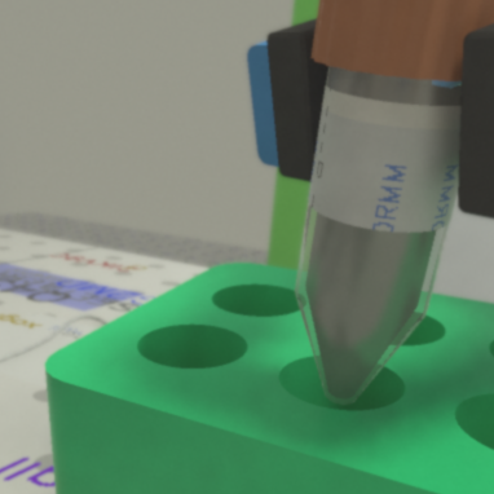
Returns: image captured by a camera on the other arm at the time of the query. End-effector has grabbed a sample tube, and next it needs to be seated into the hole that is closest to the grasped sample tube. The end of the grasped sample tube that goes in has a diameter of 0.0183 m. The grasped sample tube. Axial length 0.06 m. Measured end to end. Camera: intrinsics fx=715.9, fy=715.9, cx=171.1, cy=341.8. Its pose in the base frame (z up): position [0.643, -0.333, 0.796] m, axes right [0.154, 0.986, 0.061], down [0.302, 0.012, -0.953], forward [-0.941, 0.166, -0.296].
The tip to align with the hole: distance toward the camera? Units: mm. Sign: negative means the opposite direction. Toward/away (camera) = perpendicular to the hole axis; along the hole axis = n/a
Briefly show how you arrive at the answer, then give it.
Tip at (340, 396), hole at (341, 380)
Gap along the axis ≈ 1.4 mm
Pushed straight in, it lands at (339, 404)
Its miss has a component of 23.5 px toward the camera
Scale that way ≈ 2.86 px/mm
Offset = 23.5 / 2.86 = 8.2 mm
Answer: -8.2
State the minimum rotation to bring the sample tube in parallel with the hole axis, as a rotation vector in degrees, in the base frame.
[3, -6, -1]
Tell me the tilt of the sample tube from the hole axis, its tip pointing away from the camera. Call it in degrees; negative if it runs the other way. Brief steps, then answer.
If it were straight, the sample tube would be seen about 63° from end-on
It's seen about 59° from end-on
Its tail end leans 63 - 59 = 4° toward the camera, so its tip points away from the camera
Answer: 4
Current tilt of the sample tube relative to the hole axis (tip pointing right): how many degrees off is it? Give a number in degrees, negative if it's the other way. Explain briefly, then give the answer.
Tip at (340, 396)
50 mm back along its center line: (412, 41)
If it were straight, that would be at (375, 38)
The difference has a component of 35.9 px right
At about 8.59 px/mm, that's 35.9 / 8.59 = 4.2 mm
Its tail end leans asin(4.2 / 50) = 5° that way, so its tip points left
Answer: -5
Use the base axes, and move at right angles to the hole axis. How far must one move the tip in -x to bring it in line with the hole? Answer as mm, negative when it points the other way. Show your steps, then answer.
Move right ≈ -0.1 mm, along [0.40, 0.92, 0.04]
Move away from the camera ≈ 8.2 mm, along [-0.91, 0.39, 0.12]
x: -0.1 × 0.4 + 8.2 × -0.91 = -7.5 mm
Answer: 7.5
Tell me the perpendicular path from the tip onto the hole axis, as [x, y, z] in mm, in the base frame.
[-7.5, 3.1, 1.0]
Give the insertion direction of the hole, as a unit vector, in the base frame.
[-0.10, 0.08, -0.99]
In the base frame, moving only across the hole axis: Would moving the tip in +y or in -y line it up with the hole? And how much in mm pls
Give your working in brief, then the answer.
Move right ≈ -0.1 mm, along [0.40, 0.92, 0.04]
Move away from the camera ≈ 8.2 mm, along [-0.91, 0.39, 0.12]
y: -0.1 × 0.92 + 8.2 × 0.39 = 3.1 mm
Answer: +y, 3.1 mm
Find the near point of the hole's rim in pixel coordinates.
(338, 409)
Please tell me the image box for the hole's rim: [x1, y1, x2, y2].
[278, 355, 404, 410]
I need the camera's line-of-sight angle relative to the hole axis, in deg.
64°
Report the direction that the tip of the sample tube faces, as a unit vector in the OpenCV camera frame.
[-0.06, 0.88, 0.48]
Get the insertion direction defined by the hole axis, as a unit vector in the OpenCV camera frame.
[0.01, 0.92, 0.40]
